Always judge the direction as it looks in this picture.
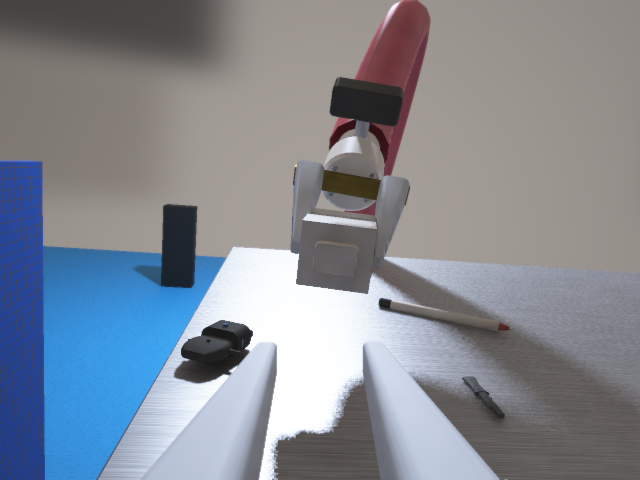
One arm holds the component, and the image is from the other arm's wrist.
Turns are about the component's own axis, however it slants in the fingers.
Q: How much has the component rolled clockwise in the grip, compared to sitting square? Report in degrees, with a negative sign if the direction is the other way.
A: -3
